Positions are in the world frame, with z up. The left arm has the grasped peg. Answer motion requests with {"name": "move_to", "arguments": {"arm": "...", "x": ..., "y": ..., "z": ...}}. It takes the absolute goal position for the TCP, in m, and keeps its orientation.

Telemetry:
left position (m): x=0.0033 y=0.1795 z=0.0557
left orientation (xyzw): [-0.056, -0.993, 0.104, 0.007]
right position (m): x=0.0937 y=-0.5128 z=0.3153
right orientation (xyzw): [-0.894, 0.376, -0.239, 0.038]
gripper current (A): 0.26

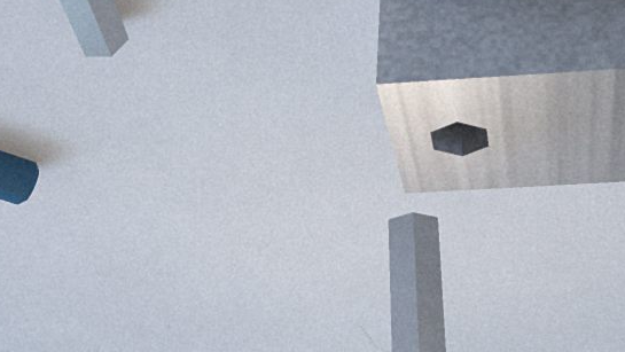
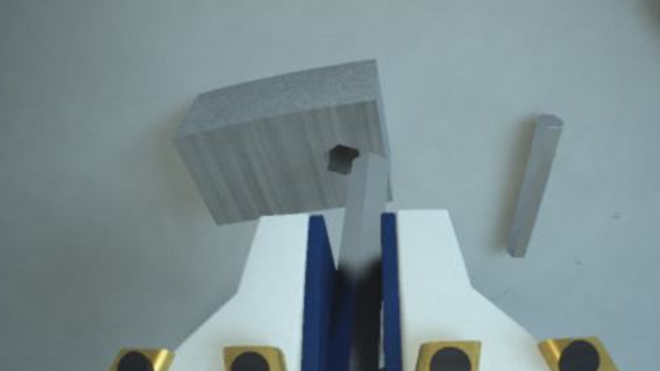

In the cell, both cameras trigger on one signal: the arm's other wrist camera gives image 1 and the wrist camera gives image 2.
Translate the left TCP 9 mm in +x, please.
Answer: {"name": "move_to", "arguments": {"arm": "left", "x": 0.0123, "y": 0.1795, "z": 0.0557}}
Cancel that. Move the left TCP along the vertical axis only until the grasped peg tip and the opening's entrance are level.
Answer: {"name": "move_to", "arguments": {"arm": "left", "x": 0.0033, "y": 0.1795, "z": 0.0458}}
